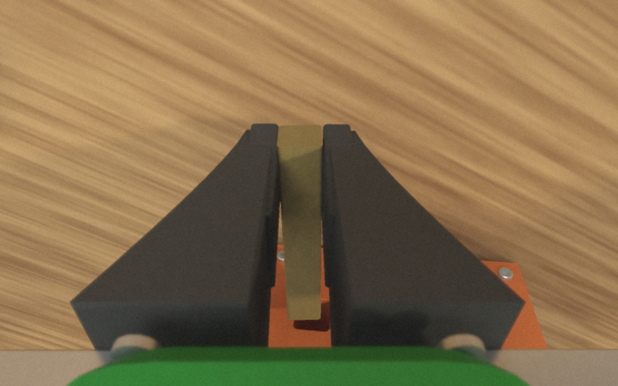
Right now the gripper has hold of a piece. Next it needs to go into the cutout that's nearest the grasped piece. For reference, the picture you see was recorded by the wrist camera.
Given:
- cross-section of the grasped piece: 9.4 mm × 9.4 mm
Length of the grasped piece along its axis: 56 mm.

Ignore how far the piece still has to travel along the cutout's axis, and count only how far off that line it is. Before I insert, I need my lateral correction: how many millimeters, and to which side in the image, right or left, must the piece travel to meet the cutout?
2.5 mm, right
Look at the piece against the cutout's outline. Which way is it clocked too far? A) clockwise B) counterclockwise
B
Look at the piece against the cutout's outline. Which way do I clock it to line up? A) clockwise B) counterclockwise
A
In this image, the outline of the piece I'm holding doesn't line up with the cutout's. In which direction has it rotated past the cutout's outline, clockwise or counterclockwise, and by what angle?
Counterclockwise, 6°.
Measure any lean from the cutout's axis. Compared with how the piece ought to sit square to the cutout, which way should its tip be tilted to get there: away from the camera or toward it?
Away from the camera
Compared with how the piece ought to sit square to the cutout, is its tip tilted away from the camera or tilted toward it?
Toward it
